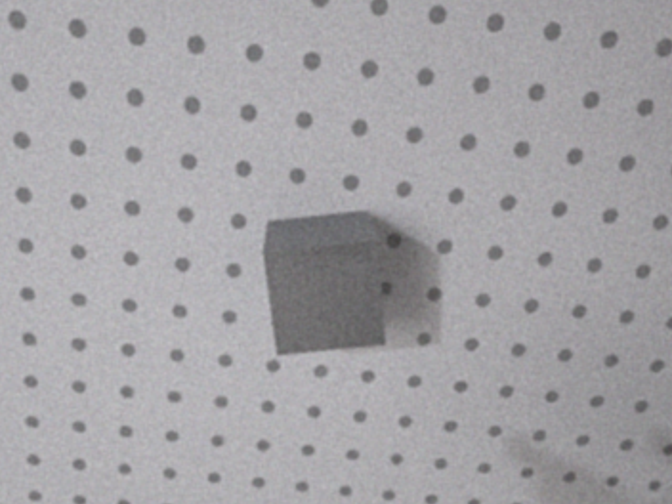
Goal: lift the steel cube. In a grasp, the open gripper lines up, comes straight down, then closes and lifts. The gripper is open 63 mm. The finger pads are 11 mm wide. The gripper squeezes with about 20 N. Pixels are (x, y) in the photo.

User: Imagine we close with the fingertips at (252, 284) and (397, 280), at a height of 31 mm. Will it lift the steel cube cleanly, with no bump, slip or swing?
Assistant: Yes
